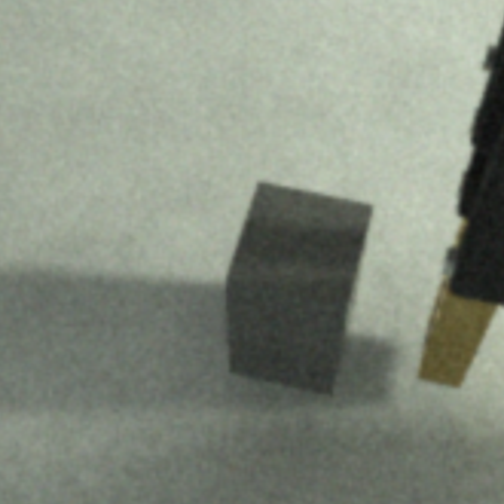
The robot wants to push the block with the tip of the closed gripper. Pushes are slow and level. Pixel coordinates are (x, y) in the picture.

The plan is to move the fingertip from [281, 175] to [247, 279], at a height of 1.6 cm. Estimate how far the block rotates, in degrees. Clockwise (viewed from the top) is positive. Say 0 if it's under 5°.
-42
